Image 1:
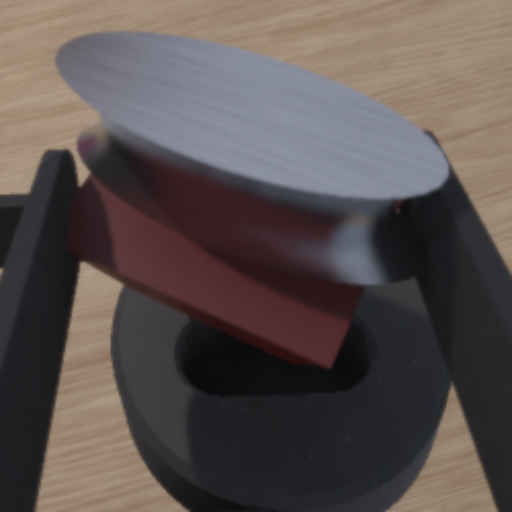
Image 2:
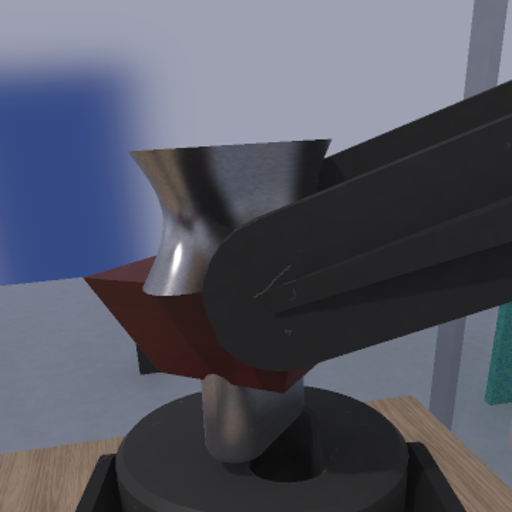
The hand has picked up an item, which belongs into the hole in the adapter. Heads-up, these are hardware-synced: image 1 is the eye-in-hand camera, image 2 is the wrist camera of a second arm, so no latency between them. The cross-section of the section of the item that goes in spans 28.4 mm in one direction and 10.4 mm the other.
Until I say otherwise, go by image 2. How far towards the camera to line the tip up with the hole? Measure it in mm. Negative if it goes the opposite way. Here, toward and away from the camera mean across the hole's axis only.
-5.1
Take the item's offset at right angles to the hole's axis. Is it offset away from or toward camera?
Toward
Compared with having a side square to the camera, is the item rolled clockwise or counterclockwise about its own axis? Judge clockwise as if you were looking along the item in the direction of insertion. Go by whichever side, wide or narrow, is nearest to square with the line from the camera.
Clockwise
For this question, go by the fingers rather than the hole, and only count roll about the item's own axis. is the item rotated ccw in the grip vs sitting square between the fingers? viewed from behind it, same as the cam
no
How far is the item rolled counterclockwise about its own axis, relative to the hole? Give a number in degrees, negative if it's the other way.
-29
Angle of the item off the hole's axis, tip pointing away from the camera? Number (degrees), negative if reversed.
0
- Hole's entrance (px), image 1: (274, 350)
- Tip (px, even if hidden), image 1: (243, 310)
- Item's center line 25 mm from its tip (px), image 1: (239, 223)
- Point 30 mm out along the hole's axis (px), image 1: (275, 249)
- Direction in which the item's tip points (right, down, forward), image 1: [0.08, 0.73, 0.68]
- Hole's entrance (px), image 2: (283, 436)
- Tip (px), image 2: (258, 428)
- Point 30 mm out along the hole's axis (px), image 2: (280, 291)
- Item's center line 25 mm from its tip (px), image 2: (253, 302)
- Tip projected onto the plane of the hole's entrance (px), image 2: (258, 449)
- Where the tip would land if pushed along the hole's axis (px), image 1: (244, 324)
